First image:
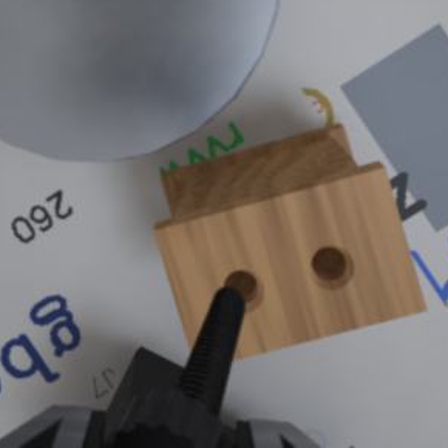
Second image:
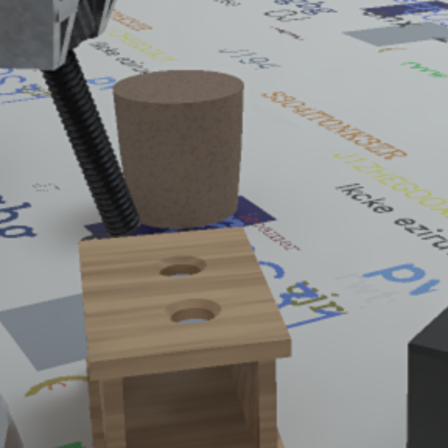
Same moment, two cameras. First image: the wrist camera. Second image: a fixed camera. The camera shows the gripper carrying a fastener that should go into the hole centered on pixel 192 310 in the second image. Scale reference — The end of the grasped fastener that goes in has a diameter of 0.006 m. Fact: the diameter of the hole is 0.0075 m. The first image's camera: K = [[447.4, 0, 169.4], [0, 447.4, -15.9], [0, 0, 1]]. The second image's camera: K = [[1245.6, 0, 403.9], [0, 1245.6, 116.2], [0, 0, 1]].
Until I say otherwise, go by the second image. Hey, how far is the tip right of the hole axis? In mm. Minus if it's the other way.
-10
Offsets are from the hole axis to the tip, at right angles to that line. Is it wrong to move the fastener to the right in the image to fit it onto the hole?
No
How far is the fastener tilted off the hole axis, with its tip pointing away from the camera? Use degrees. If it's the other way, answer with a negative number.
11.8
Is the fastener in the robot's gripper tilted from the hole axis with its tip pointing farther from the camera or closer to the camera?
farther
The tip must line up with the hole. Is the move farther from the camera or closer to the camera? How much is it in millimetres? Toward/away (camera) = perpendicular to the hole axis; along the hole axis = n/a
2 mm farther
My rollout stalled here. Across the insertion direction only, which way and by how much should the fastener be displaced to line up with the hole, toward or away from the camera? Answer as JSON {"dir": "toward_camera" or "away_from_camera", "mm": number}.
{"dir": "away_from_camera", "mm": 2}
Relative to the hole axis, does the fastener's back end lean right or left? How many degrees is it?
15.3 deg left
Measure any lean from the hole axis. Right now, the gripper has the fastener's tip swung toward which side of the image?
Right
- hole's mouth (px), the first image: [241, 291]
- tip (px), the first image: [229, 303]
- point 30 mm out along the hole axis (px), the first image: [265, 435]
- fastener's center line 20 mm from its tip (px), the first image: [205, 375]
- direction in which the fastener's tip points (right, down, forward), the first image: [0.29, 0.19, 0.94]
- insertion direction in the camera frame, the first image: [0.04, -0.03, 1.00]
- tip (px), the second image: [124, 227]
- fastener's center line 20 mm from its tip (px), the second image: [83, 125]
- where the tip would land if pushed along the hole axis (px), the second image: [129, 320]
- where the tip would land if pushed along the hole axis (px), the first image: [222, 246]
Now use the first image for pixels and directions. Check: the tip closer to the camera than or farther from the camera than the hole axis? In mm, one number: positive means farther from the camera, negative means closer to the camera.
-10
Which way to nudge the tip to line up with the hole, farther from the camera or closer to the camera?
farther
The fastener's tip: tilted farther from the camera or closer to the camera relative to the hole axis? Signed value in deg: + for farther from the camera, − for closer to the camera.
14.8
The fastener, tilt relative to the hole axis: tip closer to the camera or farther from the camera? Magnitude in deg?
14.8 deg farther
